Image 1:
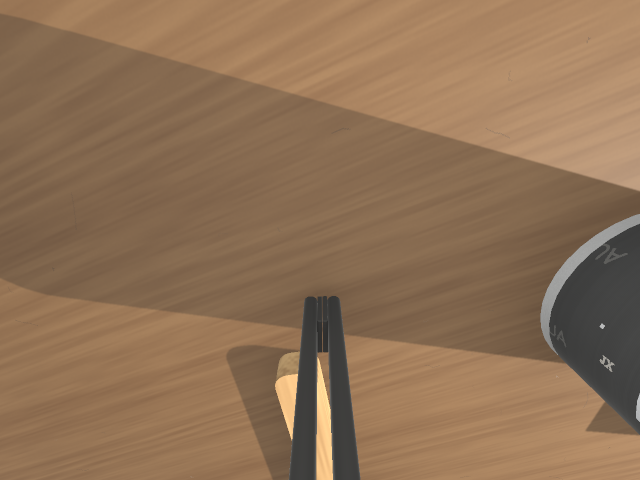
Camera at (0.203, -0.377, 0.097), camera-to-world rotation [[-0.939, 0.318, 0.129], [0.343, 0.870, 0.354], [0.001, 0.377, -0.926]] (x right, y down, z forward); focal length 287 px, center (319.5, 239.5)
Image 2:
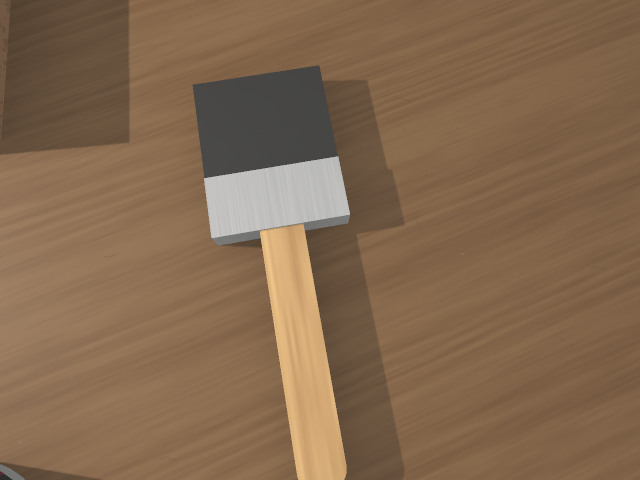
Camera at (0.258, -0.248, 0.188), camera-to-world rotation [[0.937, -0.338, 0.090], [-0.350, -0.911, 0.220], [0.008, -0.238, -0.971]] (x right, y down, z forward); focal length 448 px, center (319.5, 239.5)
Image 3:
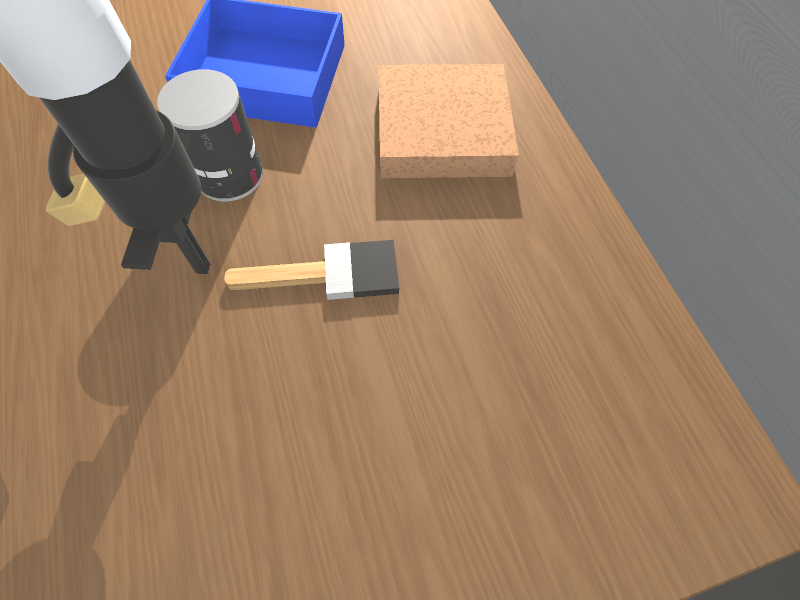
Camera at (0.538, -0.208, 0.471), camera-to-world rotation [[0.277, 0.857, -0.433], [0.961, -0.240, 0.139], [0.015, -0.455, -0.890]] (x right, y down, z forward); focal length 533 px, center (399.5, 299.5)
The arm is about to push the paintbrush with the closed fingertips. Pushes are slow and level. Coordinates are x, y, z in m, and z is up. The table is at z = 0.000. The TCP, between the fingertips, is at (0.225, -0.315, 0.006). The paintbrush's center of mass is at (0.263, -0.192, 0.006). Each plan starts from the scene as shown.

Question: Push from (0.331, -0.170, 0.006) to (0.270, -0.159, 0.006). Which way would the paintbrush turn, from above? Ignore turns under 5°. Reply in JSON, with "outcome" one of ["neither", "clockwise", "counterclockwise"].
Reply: {"outcome": "counterclockwise"}

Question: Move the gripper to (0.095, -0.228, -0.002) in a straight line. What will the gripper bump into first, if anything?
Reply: The can

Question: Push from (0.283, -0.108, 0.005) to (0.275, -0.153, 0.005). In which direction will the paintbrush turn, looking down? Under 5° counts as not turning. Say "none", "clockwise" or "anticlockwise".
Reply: none

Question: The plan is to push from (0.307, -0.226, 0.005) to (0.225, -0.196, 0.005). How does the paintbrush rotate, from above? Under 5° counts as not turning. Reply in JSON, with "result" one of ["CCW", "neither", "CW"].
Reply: {"result": "CW"}

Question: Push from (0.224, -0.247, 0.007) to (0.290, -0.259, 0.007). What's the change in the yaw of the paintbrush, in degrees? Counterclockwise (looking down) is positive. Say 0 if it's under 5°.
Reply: 32

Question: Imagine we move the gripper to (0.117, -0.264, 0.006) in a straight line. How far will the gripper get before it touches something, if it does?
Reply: About 0.071 m

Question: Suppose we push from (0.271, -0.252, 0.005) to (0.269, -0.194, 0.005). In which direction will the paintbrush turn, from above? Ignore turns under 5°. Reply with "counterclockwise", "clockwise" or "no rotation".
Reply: no rotation

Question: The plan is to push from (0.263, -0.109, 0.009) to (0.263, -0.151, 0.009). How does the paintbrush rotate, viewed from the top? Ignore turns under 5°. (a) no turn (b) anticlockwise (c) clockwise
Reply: a

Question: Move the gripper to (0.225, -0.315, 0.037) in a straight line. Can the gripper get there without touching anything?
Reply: Yes

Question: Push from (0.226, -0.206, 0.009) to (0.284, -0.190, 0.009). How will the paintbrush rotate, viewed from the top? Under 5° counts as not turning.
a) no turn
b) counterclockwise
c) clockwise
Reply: b

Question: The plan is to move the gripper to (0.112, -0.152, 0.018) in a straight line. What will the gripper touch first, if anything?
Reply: The can

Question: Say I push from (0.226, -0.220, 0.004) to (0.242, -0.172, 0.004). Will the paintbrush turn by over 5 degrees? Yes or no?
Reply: Yes

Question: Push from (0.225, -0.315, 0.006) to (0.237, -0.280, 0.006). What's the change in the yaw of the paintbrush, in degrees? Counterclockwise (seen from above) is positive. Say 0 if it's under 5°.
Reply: 0

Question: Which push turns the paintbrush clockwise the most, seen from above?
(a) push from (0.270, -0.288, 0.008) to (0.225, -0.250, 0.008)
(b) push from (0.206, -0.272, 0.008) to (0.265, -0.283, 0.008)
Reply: (a)
